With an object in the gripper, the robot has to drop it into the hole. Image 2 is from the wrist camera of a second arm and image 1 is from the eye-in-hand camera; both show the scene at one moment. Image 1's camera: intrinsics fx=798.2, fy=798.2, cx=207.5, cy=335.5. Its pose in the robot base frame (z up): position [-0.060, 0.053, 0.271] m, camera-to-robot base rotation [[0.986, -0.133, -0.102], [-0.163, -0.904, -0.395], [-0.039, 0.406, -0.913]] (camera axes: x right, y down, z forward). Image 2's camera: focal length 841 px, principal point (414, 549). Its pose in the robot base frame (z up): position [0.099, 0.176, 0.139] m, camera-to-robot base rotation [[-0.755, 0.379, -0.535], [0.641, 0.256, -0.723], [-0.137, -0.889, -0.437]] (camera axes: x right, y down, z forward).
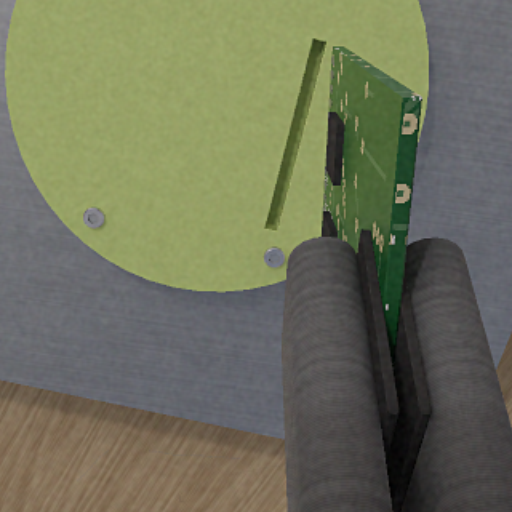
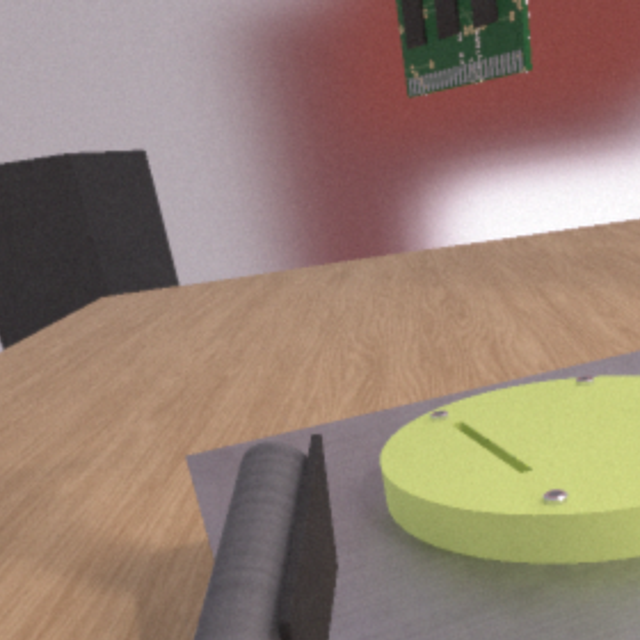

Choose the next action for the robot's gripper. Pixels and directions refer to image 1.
Roll the object 12° clockwise, as seen from its back end. Move the object 5.2 mm down in the image. Then slide it straight in.
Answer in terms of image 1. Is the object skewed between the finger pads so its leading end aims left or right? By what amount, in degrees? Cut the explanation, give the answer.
0°
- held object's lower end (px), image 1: (327, 207)
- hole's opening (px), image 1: (294, 139)
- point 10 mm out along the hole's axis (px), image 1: (296, 147)
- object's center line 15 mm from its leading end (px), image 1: (338, 235)
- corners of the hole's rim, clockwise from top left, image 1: (313, 39), (326, 42), (277, 231), (264, 228)
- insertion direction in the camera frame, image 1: [0.04, -0.41, 0.91]
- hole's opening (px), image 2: (488, 444)
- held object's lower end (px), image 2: (464, 85)
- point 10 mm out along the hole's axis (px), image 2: (484, 409)
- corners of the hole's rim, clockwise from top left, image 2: (450, 423), (461, 421), (533, 469), (520, 472)
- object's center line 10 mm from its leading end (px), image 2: (458, 34)
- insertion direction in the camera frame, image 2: [0.14, 0.89, 0.44]
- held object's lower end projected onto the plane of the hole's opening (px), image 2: (499, 448)
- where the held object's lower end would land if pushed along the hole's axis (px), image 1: (294, 119)
